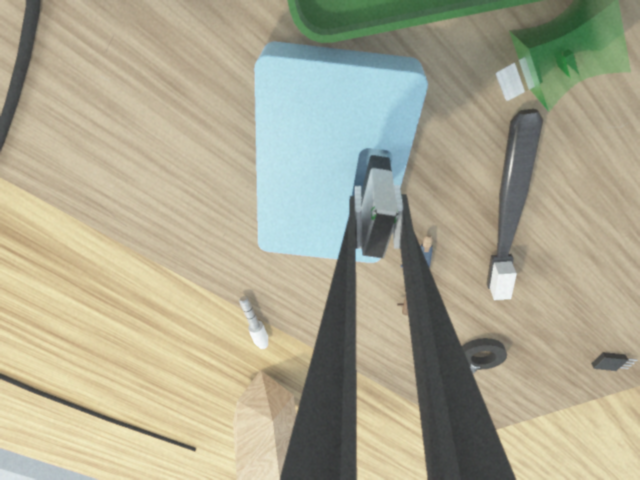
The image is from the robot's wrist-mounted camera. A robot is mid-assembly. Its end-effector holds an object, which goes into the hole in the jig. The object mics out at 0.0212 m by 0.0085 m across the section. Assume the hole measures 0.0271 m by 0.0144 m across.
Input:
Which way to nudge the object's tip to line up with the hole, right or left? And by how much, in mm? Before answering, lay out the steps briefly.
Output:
Tip at (374, 177), hole at (371, 176)
Gap along the axis ≈ 3.0 mm
Pushed straight in, it lands at (374, 173)
Its miss has a component of 3.0 px right
Scale that way ≈ 2.32 px/mm
Offset = 3.0 / 2.32 = 1.3 mm
Final answer: 1.3 mm left
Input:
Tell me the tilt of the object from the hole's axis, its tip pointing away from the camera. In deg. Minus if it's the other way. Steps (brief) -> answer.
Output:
If it were straight, the object would be seen about 33° from end-on
It's seen about 30° from end-on
Its rear end leans 33 - 30 = 3° toward the camera, so its tip points away from the camera
Final answer: 3
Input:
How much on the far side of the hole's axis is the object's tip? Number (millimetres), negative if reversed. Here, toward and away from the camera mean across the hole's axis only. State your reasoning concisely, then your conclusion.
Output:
Tip at (374, 177), hole at (371, 176)
Gap along the axis ≈ 3.0 mm
Pushed straight in, it lands at (374, 173)
Its miss has a component of 2.9 px toward the camera
Scale that way ≈ 1.95 px/mm
Offset = 2.9 / 1.95 = 1.5 mm
Final answer: -1.5
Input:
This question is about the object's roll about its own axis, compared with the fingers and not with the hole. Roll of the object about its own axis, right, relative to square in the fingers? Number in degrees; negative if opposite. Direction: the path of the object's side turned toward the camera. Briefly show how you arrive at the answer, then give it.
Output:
Across its tip, its midline runs from (366, 176) to (382, 178)
Square in the fingers, that would run from (366, 177) to (382, 176)
So it's rolled about 12° right
Final answer: 12
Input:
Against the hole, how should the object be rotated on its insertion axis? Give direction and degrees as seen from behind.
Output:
Anticlockwise 3°
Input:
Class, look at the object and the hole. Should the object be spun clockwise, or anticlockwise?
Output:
anticlockwise
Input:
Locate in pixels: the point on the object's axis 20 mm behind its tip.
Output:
(376, 203)
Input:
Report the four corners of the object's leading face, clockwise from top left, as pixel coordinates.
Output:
(371, 155), (387, 158), (377, 197), (362, 195)
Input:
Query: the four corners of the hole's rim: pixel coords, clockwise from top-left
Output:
(360, 146), (394, 150), (381, 203), (350, 199)
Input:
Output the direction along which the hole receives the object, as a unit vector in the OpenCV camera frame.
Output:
[0.06, -0.67, 0.74]
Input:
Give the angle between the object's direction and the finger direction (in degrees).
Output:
3
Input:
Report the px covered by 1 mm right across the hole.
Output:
2.3
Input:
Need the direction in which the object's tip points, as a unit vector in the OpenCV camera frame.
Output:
[0.07, -0.63, 0.77]
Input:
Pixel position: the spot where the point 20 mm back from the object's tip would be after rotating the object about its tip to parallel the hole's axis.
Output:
(376, 205)
